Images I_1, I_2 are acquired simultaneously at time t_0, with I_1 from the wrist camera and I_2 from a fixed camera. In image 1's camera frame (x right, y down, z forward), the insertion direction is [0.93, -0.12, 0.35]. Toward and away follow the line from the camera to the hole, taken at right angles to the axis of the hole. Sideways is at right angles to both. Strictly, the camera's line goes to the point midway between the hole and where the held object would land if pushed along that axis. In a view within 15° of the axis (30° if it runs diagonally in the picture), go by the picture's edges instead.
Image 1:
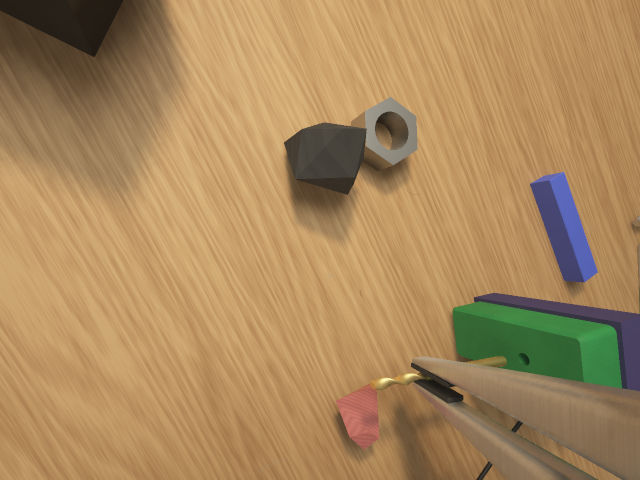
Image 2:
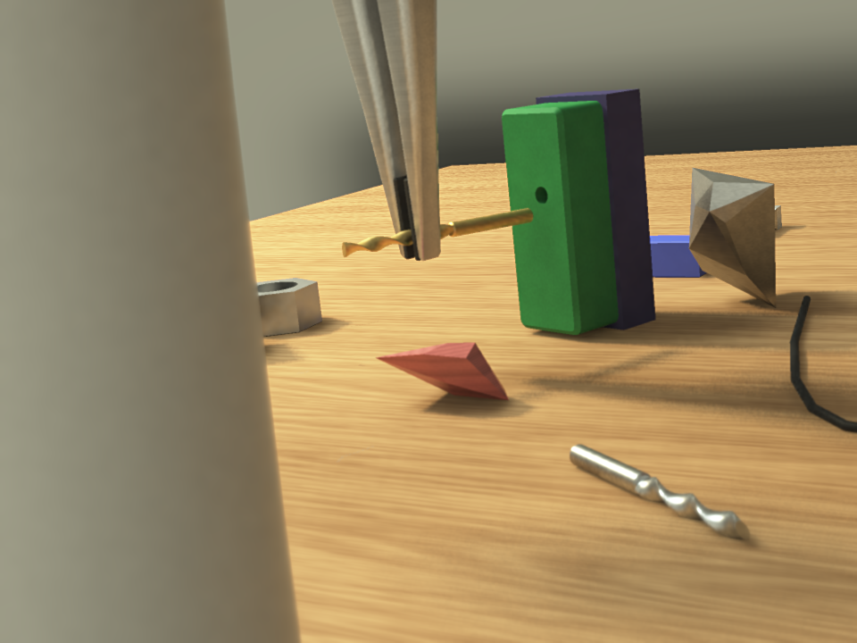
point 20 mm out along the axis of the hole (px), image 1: (493, 369)
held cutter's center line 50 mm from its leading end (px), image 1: (420, 376)
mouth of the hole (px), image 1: (523, 359)
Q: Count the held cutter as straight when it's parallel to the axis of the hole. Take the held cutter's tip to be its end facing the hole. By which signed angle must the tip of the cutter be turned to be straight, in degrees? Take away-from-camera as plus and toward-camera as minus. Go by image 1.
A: -4°
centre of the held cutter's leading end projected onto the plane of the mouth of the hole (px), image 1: (514, 357)
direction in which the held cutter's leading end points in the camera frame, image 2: [0.83, -0.19, 0.53]
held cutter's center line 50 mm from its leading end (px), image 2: (409, 237)
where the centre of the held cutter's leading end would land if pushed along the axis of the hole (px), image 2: (544, 211)
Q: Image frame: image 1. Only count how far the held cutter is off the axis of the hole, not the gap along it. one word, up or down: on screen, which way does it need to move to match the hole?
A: down
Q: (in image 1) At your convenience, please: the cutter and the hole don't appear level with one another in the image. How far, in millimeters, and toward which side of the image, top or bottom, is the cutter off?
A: Toward the top, 2.1 mm
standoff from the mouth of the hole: 7.2 mm
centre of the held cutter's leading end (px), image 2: (529, 215)
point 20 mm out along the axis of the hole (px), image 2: (499, 204)
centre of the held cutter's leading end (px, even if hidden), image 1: (503, 360)
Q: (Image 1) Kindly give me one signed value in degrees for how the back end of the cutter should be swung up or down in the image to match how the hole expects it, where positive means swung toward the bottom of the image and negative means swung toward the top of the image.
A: +5°
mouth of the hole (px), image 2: (541, 195)
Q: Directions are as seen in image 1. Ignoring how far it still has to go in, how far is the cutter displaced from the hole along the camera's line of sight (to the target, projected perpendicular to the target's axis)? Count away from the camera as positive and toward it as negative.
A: +5.4 mm
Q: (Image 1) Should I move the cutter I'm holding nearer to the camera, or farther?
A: I should move it nearer.
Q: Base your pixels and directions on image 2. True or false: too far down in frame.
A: True
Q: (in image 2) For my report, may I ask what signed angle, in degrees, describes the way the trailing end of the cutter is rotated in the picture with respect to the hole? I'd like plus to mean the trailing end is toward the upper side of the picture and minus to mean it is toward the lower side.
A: +2°
